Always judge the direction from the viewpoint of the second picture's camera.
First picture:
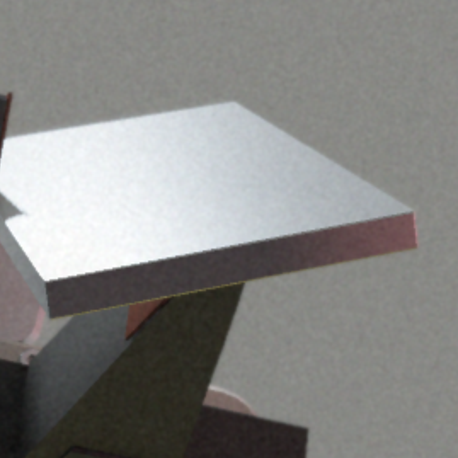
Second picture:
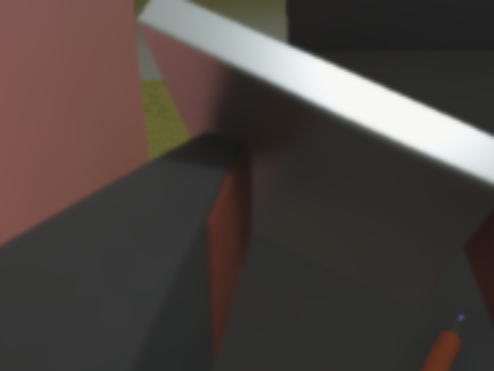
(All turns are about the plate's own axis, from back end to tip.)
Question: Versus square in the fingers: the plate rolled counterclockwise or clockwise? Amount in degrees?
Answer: Clockwise, 24.9 deg

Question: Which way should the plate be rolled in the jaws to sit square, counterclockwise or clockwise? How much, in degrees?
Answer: Counterclockwise, 24.9 deg
